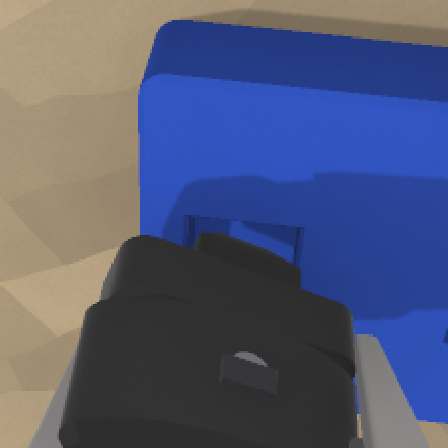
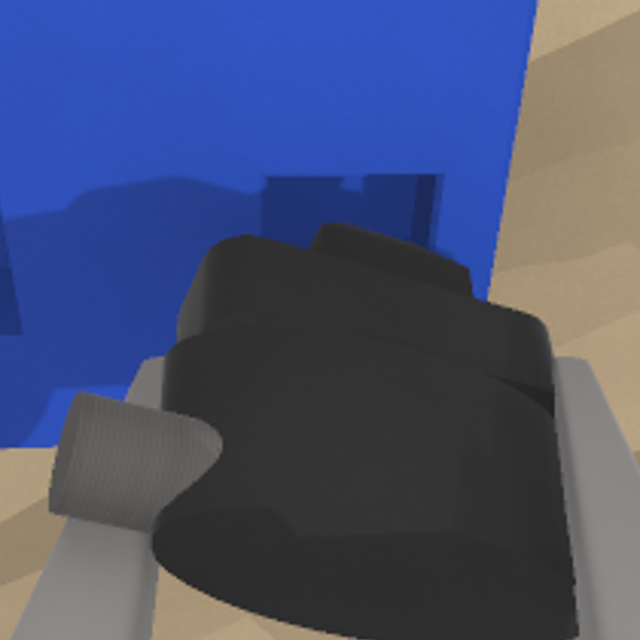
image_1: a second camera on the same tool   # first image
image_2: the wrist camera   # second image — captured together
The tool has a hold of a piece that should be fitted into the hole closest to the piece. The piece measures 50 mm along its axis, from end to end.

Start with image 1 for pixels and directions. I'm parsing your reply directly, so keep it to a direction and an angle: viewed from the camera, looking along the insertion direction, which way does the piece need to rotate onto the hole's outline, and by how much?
counterclockwise 19.9°
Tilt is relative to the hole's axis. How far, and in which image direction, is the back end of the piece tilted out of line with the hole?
2.5° to the right
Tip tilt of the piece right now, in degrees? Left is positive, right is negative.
+2.5°
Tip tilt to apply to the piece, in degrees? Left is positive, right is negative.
-2.5°
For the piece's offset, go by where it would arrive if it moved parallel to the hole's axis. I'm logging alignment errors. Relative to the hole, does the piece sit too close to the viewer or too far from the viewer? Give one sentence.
It sits too close to the viewer.
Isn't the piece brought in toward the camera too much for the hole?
Yes
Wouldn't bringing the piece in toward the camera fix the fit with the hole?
No
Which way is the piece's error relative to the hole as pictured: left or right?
Left
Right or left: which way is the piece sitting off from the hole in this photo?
left
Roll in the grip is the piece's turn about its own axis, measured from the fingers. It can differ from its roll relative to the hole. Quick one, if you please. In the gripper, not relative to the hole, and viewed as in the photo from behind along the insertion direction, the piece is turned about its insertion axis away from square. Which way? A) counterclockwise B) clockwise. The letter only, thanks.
B
